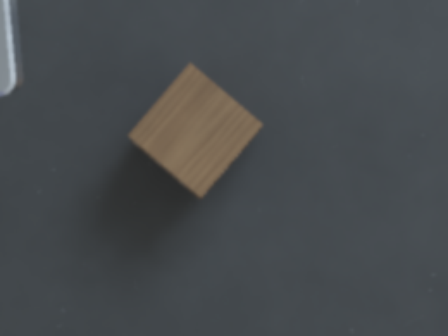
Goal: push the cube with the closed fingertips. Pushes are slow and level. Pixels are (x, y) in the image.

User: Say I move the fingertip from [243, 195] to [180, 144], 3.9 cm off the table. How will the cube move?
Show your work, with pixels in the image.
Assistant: In the image, it goes mostly left.
The center of mass is at [195, 133].
The push's line passes below the center of mass.
Pushing left, below the center of mass, turns it clockwise.
Answer: It slides, and turns clockwise by about 40° (seen from above).
